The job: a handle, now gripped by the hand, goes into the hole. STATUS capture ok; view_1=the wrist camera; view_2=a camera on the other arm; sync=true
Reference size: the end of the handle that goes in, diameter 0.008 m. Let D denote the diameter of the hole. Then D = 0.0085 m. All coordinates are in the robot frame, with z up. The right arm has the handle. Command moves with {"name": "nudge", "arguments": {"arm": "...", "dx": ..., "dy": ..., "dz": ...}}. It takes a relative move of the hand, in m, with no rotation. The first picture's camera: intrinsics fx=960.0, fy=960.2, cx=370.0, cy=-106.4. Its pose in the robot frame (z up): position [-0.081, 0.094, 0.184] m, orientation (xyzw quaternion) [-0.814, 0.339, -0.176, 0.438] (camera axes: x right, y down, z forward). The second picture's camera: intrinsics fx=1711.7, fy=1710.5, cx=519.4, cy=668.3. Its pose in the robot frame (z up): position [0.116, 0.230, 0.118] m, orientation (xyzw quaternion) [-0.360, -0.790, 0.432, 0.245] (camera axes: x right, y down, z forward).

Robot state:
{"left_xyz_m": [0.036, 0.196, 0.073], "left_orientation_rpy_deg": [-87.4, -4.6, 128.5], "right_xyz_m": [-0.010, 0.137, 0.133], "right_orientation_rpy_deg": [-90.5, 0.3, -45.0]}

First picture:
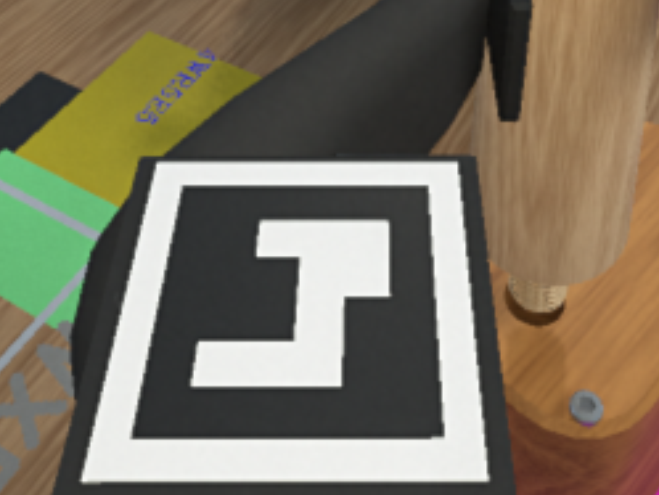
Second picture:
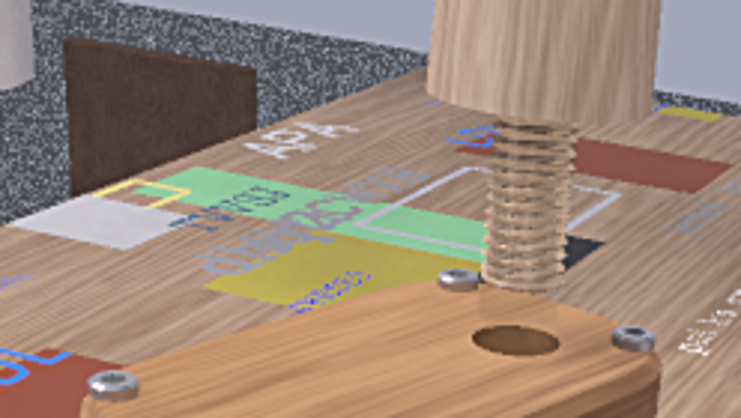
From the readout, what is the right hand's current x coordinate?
-0.010
